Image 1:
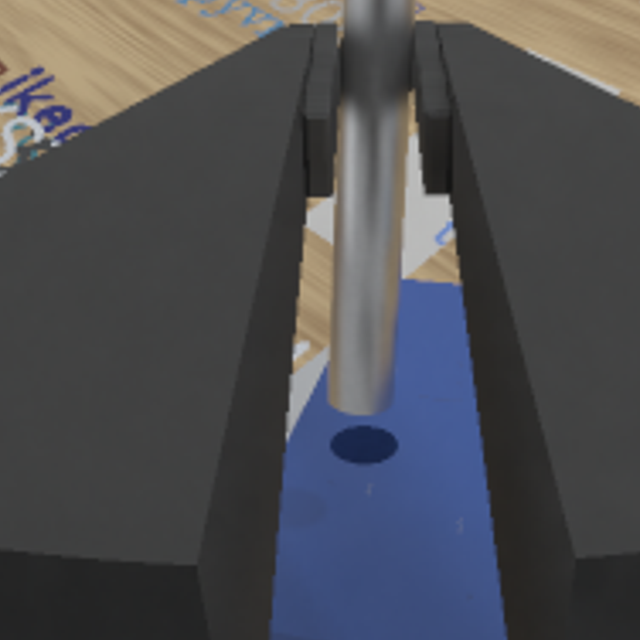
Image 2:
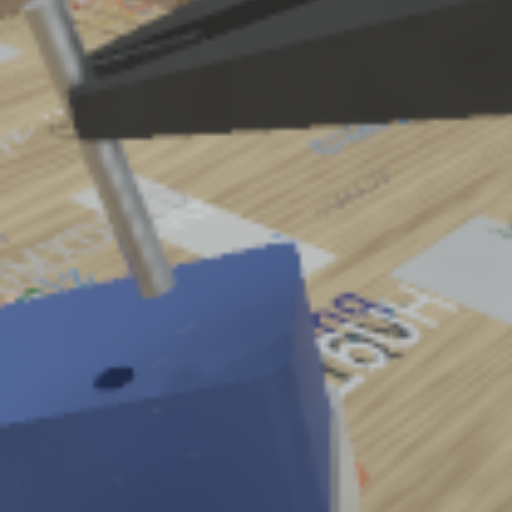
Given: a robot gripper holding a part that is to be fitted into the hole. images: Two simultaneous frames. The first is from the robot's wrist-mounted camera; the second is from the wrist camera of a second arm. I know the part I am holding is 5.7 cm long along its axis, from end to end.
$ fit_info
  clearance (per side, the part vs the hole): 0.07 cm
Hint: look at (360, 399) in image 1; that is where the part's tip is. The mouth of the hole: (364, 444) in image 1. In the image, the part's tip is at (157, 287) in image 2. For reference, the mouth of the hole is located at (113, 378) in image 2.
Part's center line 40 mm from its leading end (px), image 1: (376, 55)
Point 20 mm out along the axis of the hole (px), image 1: (364, 316)
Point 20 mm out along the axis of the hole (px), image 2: (85, 293)
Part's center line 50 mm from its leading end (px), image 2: (58, 41)
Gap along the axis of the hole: 16.5 mm
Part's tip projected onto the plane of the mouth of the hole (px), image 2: (177, 359)
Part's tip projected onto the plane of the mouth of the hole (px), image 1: (360, 508)

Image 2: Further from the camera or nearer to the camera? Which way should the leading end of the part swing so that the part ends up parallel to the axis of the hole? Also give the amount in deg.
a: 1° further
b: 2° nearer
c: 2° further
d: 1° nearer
c

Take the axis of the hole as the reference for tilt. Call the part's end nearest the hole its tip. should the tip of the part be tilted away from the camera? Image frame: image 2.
yes

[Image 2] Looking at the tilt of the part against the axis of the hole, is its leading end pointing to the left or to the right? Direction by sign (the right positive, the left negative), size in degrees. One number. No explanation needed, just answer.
5

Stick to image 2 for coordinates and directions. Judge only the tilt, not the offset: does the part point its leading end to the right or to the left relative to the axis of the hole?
Right

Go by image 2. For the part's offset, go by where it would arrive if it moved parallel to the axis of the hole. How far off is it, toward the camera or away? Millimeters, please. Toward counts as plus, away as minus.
+1.1 mm
